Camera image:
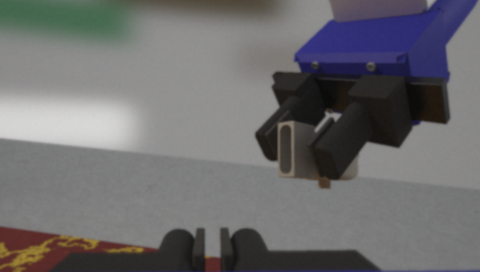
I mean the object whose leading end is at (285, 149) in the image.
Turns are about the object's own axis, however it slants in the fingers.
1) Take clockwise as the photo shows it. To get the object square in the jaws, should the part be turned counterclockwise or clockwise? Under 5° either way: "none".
Clockwise

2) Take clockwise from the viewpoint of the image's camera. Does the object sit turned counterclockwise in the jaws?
Yes

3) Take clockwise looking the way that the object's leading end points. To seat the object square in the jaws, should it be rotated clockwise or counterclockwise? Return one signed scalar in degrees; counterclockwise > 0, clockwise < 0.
+15
